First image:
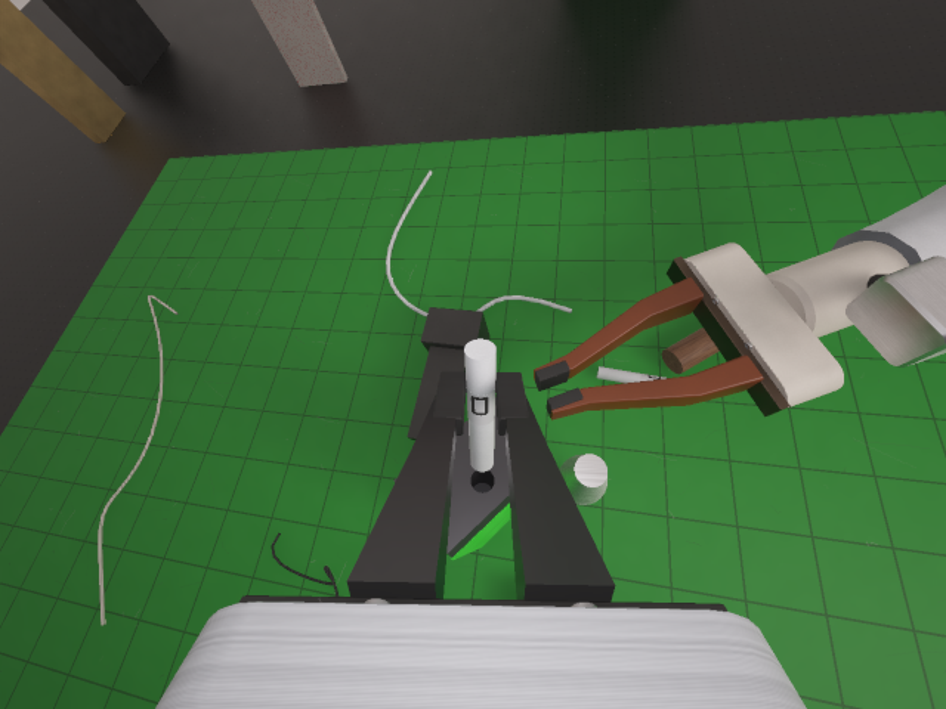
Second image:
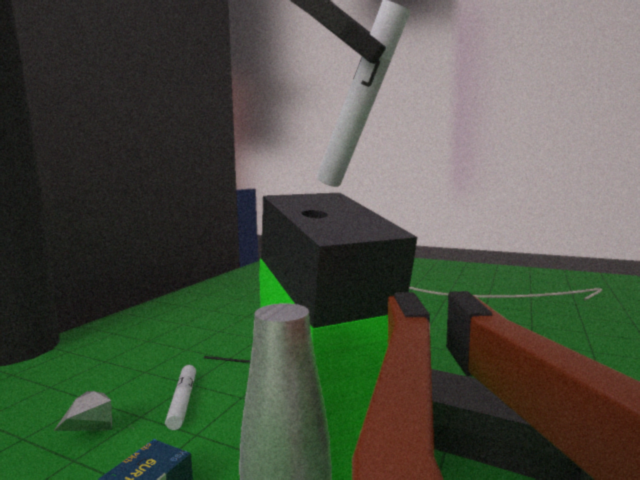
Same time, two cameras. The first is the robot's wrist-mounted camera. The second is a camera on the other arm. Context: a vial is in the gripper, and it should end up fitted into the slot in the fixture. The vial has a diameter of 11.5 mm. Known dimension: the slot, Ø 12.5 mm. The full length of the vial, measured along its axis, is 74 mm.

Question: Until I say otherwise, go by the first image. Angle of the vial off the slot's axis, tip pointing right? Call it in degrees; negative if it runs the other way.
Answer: 1
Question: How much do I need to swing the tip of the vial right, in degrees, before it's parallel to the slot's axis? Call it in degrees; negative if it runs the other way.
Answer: -1
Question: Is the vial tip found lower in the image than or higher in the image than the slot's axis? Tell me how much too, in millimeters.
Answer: Higher, 5 mm
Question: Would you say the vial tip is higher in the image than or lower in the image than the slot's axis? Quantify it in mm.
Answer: Higher, 5 mm
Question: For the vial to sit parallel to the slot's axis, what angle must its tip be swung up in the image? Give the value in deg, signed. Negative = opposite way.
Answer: 17
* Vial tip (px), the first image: [482, 462]
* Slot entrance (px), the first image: [482, 480]
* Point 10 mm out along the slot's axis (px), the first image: [482, 475]
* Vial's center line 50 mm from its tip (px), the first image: [480, 393]
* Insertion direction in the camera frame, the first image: [0.02, 0.52, 0.85]
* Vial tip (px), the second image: [328, 181]
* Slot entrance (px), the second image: [314, 214]
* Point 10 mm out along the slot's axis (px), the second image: [316, 193]
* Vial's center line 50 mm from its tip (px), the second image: [372, 69]
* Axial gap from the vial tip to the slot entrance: 16 mm
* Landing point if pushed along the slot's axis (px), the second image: [325, 215]
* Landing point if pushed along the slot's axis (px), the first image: [481, 470]
